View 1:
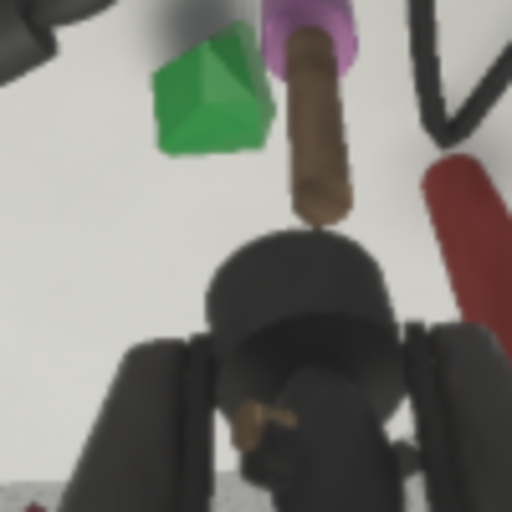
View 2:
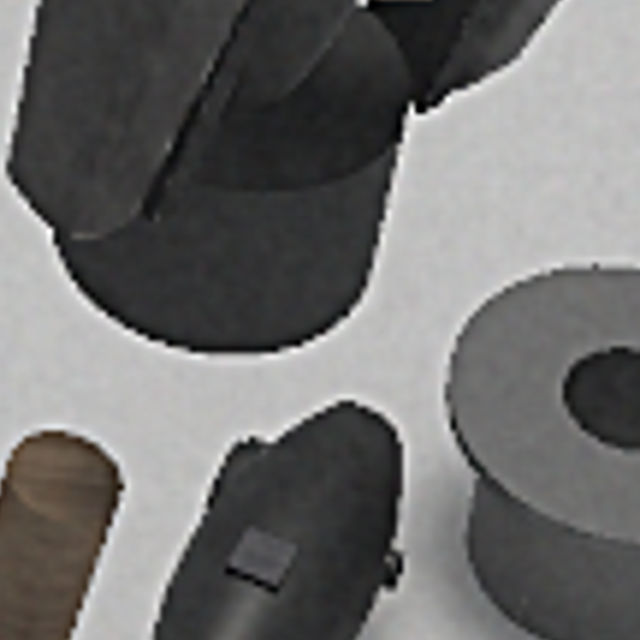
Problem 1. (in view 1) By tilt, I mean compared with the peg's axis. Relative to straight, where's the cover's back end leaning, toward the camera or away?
It's leaning away from the camera.

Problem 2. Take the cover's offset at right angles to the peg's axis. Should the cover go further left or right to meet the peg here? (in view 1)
right

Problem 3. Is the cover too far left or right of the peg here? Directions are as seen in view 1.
left

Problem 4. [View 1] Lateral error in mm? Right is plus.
-4 mm

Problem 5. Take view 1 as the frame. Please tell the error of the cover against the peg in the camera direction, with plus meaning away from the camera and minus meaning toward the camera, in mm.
-2 mm

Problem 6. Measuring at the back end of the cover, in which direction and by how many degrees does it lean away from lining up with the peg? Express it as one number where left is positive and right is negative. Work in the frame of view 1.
-5.8°
